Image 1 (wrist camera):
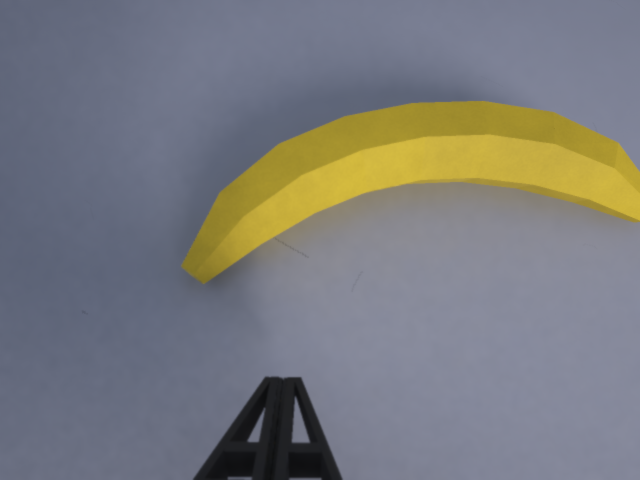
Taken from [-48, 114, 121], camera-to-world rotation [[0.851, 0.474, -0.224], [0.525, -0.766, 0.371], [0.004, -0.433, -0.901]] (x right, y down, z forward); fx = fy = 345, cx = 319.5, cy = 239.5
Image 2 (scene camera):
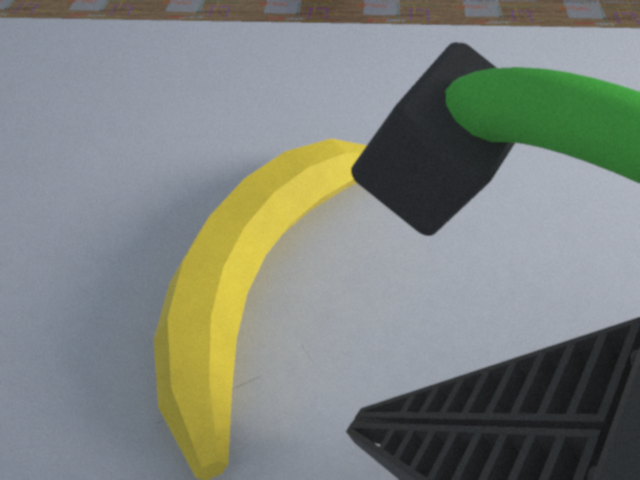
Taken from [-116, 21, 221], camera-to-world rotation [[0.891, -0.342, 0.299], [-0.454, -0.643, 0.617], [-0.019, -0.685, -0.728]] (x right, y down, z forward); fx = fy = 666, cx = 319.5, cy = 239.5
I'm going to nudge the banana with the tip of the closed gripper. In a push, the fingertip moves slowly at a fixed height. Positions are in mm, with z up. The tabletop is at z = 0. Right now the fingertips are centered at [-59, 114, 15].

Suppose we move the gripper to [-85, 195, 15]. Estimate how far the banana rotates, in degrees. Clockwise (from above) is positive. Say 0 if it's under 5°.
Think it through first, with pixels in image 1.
The push goes from [283, 383] to [346, 153].
In image 1, it goes mostly up.
The center of mass is at [414, 166].
The push's line passes left of the center of mass.
Pushing up, left of the center of mass, turns it clockwise.
Answer: 15

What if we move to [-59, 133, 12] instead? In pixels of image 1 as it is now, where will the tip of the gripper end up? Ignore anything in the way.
[319, 326]

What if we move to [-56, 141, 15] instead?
[341, 306]

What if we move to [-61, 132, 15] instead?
[311, 326]

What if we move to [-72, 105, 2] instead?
[239, 388]

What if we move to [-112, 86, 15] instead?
[77, 368]

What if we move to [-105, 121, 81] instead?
[19, 140]

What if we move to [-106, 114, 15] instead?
[160, 299]
